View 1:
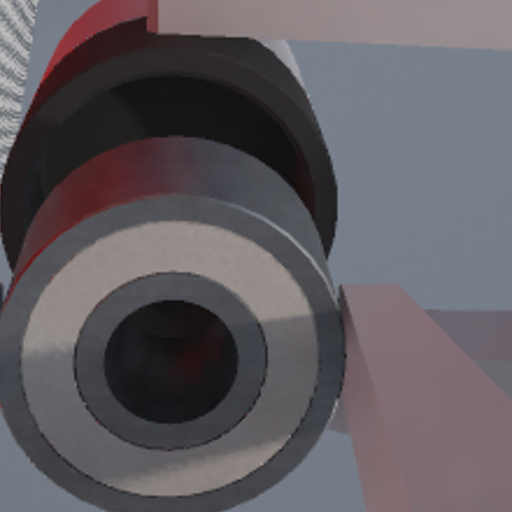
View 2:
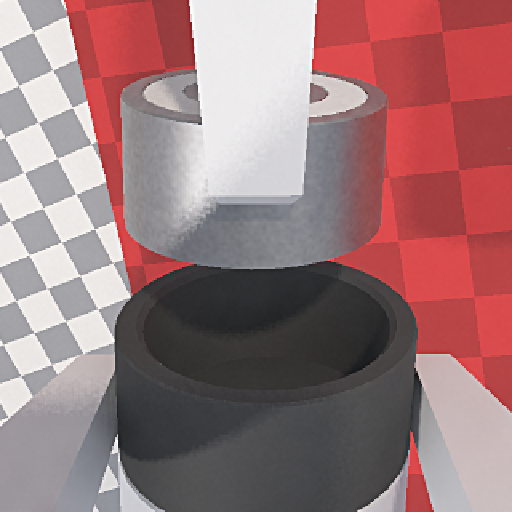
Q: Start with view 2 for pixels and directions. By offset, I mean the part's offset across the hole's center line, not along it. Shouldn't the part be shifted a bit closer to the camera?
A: No

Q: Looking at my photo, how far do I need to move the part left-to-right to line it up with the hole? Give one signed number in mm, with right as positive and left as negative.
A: +2 mm
